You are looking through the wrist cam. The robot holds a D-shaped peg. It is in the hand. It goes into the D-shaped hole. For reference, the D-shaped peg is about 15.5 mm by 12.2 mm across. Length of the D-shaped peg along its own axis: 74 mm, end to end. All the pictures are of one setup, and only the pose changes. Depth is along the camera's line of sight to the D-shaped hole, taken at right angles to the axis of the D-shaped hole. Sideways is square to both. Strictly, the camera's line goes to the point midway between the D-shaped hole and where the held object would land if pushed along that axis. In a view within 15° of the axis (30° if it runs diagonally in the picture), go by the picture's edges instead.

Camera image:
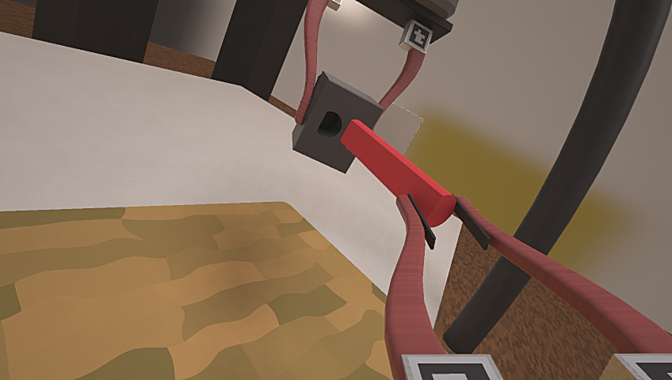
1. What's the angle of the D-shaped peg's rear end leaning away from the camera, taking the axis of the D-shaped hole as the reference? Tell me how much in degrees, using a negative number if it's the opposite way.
+15.6

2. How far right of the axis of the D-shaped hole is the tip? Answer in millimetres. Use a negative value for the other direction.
+9.6

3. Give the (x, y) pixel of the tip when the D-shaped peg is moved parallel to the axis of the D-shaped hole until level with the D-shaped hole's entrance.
(347, 125)

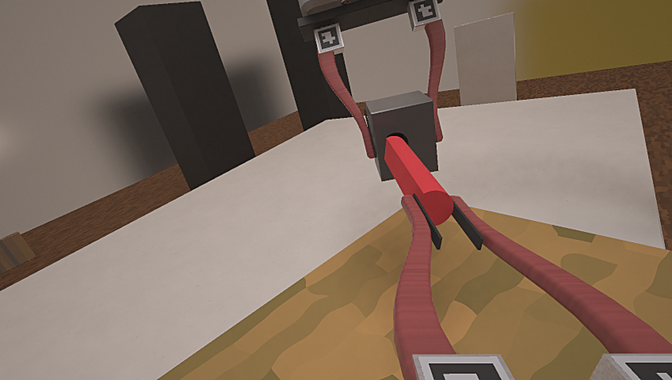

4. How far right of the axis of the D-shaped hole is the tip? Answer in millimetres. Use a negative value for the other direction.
-2.6

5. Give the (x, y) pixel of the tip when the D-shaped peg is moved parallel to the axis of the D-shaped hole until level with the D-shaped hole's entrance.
(389, 141)

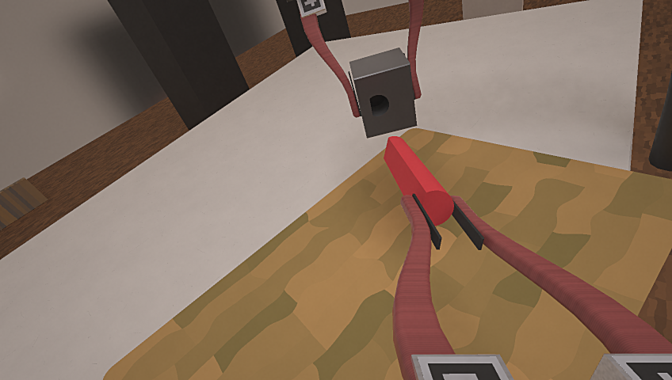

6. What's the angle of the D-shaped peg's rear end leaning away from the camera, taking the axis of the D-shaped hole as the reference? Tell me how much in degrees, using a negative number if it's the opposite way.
-13.0

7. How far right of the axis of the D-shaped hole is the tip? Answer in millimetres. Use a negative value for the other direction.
+0.5

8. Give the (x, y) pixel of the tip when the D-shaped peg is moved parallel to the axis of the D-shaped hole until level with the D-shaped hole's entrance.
(380, 112)

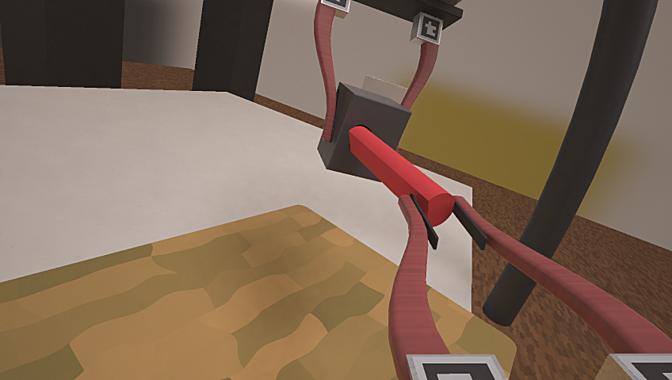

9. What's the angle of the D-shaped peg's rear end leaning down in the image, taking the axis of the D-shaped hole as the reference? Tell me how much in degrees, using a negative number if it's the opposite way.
+3.3

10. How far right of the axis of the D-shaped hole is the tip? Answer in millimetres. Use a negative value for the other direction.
-2.3

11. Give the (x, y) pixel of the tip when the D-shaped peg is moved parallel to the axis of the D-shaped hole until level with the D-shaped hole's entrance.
(355, 137)

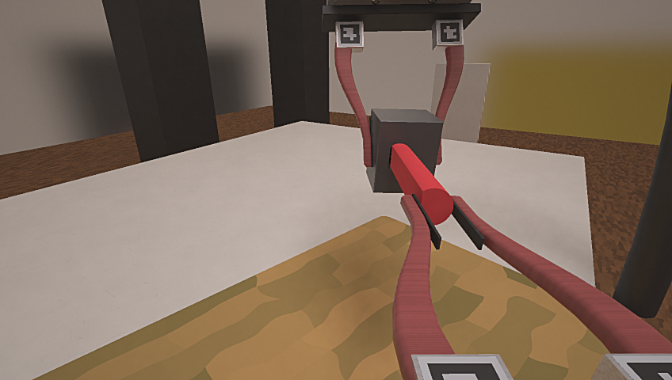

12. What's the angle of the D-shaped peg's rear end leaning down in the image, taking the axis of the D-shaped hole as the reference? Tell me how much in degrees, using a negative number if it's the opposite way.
-4.0

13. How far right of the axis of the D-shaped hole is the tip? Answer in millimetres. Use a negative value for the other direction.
+0.1

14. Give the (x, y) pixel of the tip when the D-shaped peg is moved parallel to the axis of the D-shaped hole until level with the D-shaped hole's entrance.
(397, 154)

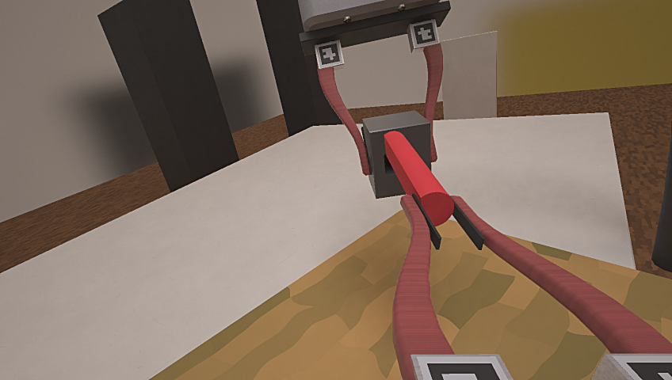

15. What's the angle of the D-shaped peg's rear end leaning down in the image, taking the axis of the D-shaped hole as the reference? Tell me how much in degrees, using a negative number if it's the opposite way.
+2.7

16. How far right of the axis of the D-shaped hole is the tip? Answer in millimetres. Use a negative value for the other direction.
-3.1

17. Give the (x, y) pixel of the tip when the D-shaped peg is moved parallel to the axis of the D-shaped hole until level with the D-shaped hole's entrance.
(388, 138)

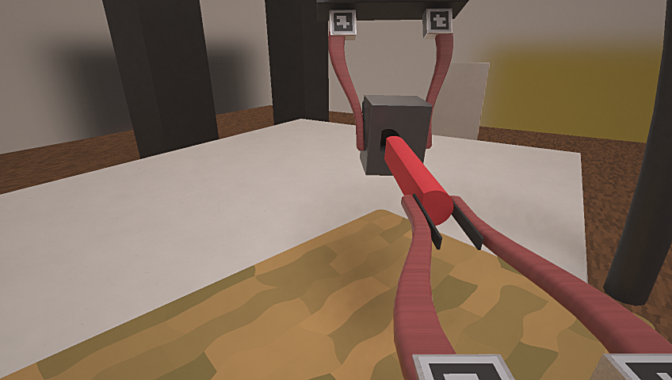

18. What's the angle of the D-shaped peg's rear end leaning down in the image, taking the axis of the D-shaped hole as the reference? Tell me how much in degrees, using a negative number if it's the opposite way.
0.0

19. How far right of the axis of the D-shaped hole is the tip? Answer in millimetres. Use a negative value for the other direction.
0.0

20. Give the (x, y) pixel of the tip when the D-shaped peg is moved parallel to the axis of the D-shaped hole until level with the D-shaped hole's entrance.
(387, 141)

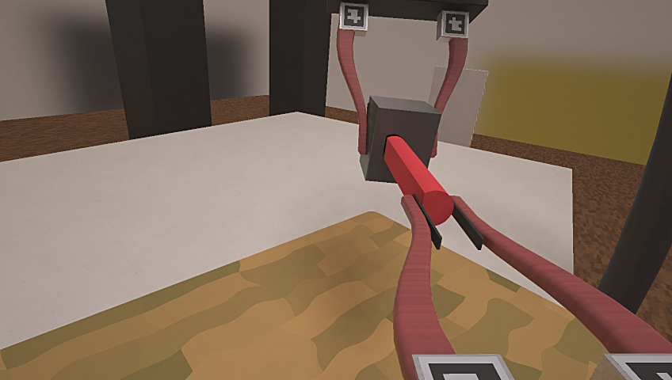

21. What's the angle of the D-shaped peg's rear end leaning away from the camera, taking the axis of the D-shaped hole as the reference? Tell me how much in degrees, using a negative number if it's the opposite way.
-0.7

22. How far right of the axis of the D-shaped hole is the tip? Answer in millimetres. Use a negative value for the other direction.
0.0

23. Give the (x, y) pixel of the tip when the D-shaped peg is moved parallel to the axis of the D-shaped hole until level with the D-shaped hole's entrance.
(391, 147)
